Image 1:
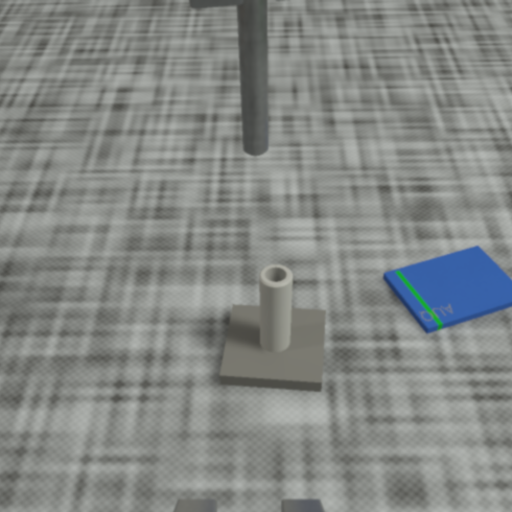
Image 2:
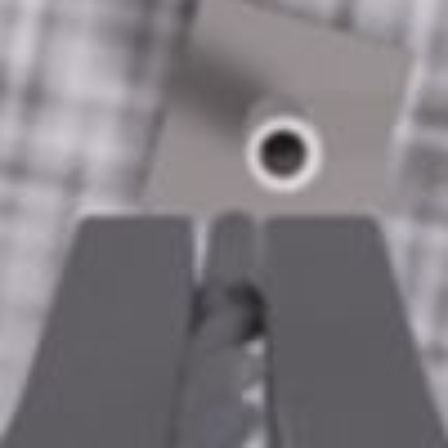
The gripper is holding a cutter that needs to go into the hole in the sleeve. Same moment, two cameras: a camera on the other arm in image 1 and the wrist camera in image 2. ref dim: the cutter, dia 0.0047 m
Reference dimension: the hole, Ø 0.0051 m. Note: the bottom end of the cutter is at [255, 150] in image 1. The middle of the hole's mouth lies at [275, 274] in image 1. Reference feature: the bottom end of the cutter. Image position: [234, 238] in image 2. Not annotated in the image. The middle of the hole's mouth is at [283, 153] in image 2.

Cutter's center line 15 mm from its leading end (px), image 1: [253, 64]
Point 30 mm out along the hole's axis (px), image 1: [277, 153]
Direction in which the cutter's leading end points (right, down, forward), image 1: [0.03, 0.63, 0.78]
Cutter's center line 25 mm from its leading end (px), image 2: [230, 294]
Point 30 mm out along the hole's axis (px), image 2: [290, 199]
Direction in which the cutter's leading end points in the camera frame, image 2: [0.01, 0.03, 1.00]
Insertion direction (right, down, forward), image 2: [0.00, 0.00, 1.00]
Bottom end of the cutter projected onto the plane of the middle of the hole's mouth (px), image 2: [236, 181]
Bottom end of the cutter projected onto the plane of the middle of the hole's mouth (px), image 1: [258, 285]

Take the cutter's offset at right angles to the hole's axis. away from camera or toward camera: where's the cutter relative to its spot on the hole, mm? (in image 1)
toward camera, 3.7 mm

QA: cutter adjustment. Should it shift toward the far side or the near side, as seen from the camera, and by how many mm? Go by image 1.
Far side, 3.7 mm
